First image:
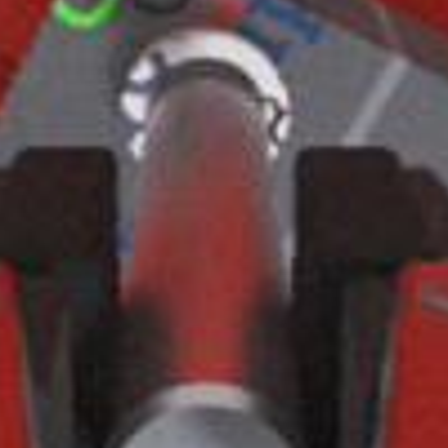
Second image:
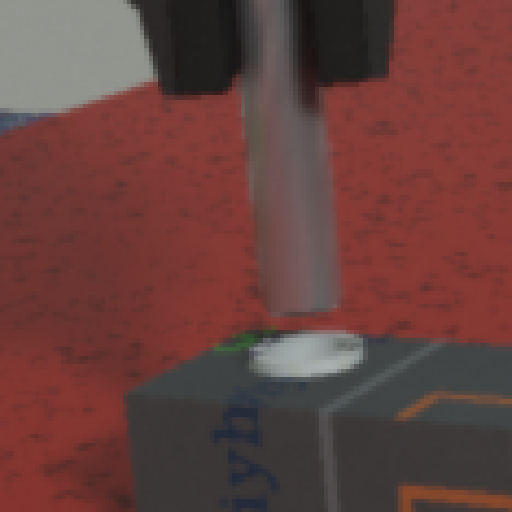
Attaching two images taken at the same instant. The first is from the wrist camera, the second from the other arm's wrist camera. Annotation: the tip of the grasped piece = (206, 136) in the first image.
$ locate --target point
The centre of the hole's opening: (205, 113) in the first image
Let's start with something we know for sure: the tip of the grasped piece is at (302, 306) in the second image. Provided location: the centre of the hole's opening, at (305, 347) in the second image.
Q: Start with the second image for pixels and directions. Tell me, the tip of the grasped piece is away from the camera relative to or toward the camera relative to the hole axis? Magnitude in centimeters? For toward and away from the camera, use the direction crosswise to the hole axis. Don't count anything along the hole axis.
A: 0.00 cm
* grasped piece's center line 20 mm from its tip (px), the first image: (206, 228)
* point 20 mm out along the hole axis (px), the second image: (292, 212)
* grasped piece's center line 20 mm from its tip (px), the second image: (289, 170)
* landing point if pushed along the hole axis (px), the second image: (306, 347)
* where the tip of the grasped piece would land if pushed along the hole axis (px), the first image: (206, 113)
